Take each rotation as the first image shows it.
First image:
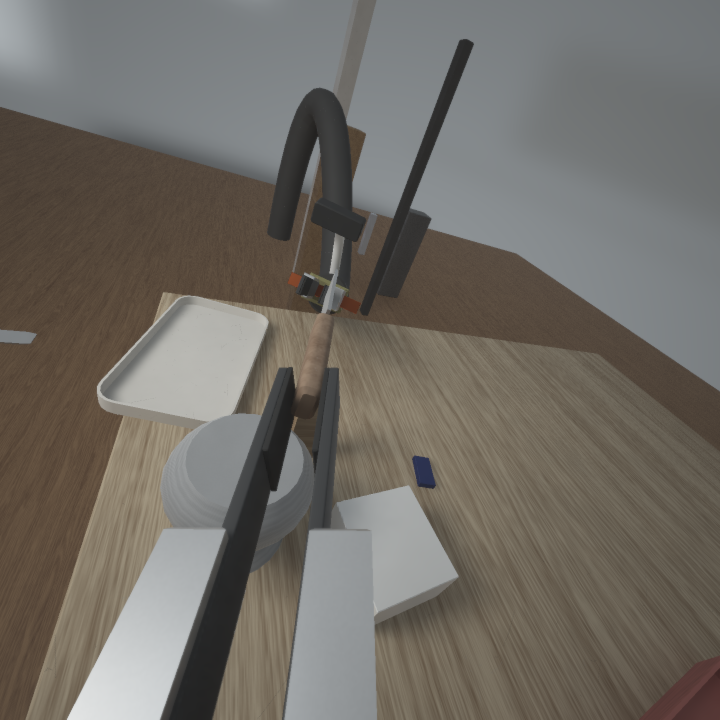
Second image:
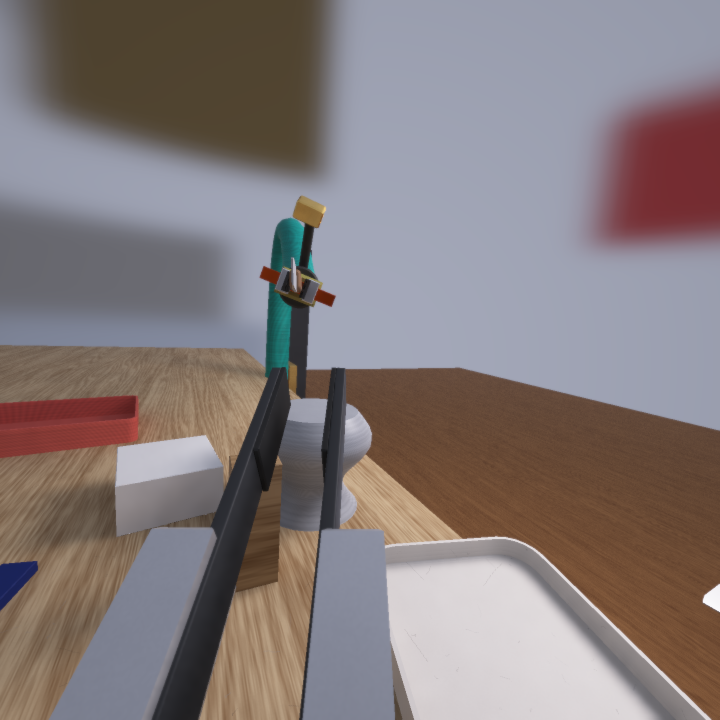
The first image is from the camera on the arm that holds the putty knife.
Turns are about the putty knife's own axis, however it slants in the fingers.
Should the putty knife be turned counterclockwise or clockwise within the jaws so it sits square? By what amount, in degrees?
22° counterclockwise
